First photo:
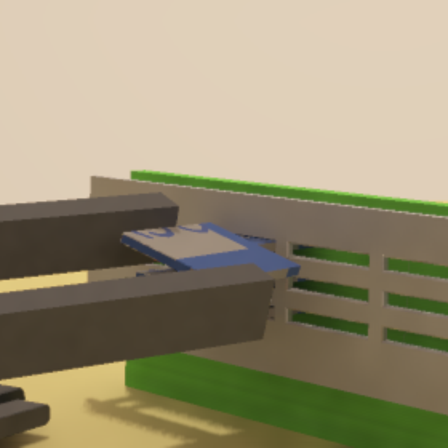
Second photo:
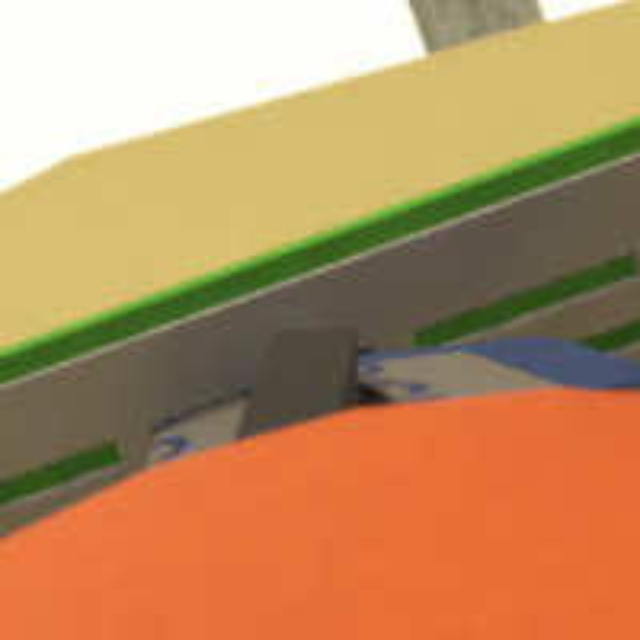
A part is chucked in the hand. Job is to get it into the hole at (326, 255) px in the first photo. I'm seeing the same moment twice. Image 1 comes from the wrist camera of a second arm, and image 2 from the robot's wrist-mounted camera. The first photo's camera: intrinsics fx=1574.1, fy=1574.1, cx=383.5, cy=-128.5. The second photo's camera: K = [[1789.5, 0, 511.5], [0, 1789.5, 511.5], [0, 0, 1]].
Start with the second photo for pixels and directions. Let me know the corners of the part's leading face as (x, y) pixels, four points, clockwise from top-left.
[313, 359], [543, 334], [544, 355], [315, 381]
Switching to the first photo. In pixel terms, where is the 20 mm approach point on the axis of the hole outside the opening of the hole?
[256, 264]
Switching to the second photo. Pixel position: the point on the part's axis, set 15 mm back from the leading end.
[485, 377]
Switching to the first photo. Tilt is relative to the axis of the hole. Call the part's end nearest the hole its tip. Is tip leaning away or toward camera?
away
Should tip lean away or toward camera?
toward
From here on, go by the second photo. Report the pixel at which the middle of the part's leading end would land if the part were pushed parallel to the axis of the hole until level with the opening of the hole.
[424, 328]
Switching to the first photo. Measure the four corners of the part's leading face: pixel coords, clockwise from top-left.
[211, 222], [301, 265], [298, 275], [208, 231]
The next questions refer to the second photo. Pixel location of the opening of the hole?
[526, 305]
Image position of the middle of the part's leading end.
[431, 357]
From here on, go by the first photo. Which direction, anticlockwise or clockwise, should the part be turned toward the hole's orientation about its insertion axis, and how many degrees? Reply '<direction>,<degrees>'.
anticlockwise,17.8
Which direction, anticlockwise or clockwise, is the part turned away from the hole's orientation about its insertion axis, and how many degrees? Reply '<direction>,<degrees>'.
clockwise,17.8
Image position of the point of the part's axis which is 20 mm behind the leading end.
[202, 256]
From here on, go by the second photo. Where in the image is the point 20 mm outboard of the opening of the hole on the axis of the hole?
[549, 356]
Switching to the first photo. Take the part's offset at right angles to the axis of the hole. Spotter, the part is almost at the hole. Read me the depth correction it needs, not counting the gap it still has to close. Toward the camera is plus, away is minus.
+10 mm
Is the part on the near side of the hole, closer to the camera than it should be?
No
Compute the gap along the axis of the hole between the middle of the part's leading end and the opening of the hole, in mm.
11
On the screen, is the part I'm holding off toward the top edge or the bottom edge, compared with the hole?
top
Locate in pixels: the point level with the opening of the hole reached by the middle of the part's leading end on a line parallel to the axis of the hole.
[292, 243]
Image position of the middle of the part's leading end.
[254, 248]
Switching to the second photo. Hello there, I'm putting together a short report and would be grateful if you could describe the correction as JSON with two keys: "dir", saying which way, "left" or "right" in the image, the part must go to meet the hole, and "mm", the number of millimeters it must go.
{"dir": "right", "mm": 11}
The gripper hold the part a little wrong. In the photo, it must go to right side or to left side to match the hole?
Right side
